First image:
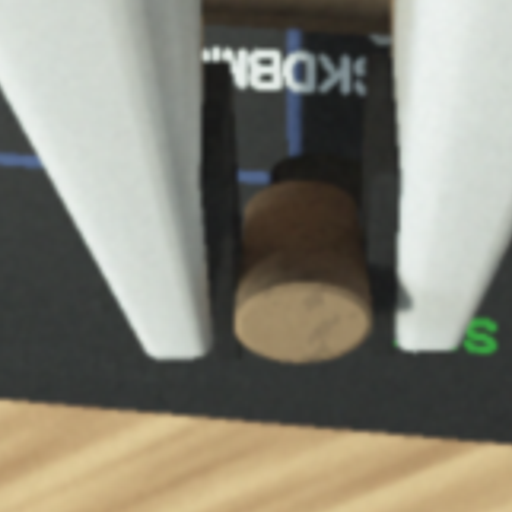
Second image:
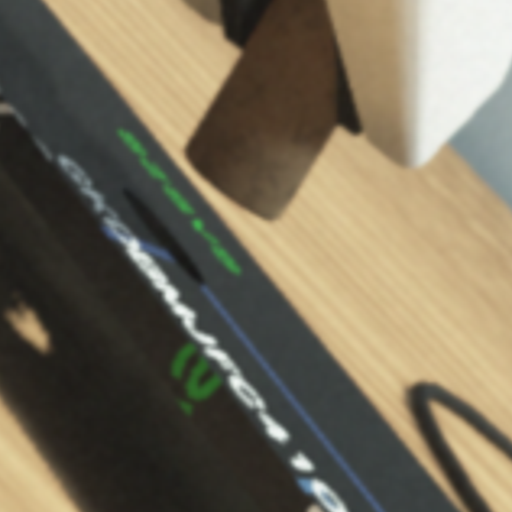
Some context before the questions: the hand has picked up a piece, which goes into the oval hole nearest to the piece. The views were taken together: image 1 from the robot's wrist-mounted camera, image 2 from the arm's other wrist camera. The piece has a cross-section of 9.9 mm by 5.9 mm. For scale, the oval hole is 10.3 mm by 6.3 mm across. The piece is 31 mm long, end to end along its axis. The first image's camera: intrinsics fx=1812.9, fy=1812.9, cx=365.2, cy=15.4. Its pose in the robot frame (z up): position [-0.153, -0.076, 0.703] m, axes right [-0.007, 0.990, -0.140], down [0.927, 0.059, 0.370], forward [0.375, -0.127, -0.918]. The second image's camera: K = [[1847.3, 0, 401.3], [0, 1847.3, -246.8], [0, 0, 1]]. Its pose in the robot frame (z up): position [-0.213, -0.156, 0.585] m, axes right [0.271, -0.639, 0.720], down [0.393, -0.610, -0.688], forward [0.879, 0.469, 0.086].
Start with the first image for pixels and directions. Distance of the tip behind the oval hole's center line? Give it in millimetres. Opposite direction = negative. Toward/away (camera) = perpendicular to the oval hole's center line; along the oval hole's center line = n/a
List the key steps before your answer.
The first image: tip at (301, 211), oval hole at (324, 183)
The second image: tip at (229, 187), oval hole at (164, 236)
Let g be the gap along the axis, d the offset away from the first image's camera, and s the offset to the right in the first image
s ≈ -1.0 mm
In the first image it looks 3.0 mm out along the axis: 0.48 g + 0.88 d + 0.01 s = 3.0
In the second image it looks 6.1 mm out along the axis: 0.98 g + 0.14 d + 0.12 s = 6.1
Solving: g = 6.4 mm, d = 0.0 mm
Answer: 0.0
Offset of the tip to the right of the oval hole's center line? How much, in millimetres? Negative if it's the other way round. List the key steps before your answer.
Tip at (301, 211), oval hole at (324, 183)
Gap along the axis ≈ 6.3 mm
Pushed straight in, it lands at (313, 179)
Its miss has a component of 11.4 px to the left
Scale that way ≈ 11.02 px/mm
Offset = 11.4 / 11.02 = 1.0 mm
Answer: -1.0
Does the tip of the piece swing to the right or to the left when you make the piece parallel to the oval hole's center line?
right
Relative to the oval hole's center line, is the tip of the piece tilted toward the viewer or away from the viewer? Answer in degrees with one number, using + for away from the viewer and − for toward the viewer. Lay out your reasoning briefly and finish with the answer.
If it were straight, the piece would be seen about 30° from end-on
It's seen about 15° from end-on
Its tail end leans 30 - 15 = 15° toward the viewer, so its tip points away from the viewer
Answer: 15
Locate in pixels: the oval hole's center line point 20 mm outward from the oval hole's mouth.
(284, 296)
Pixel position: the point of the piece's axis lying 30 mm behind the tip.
(303, 321)
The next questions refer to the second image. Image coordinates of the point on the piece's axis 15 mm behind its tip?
(328, 23)
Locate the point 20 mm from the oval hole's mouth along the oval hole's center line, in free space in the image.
(350, 55)
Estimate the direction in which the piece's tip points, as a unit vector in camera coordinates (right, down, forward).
[-0.52, 0.86, 0.04]
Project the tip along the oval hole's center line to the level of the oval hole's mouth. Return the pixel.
(169, 245)
